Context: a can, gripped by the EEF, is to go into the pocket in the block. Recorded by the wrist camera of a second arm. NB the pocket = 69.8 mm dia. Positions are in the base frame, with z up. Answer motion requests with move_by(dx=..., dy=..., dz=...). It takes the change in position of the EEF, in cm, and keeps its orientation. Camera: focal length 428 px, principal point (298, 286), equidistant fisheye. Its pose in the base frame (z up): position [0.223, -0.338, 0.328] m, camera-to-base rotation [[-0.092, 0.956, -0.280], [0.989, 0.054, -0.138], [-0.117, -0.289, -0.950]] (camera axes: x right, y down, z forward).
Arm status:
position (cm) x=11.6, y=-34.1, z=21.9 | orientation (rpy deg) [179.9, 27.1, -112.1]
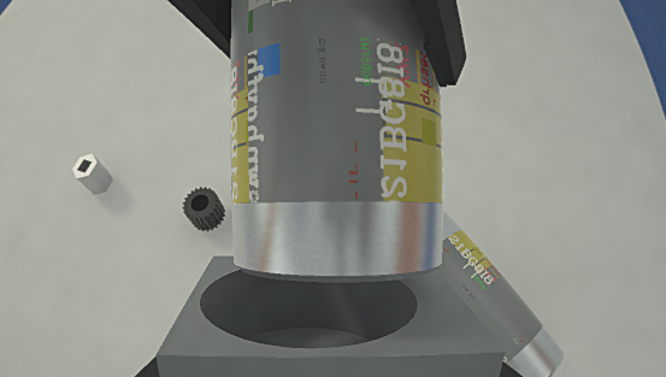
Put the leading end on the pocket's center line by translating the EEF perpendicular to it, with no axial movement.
move_by(dx=0.2, dy=-0.9, dz=0.3)
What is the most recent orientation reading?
[179.9, 27.1, -112.1]
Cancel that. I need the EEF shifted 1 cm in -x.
move_by(dx=-1.0, dy=0.0, dz=0.0)
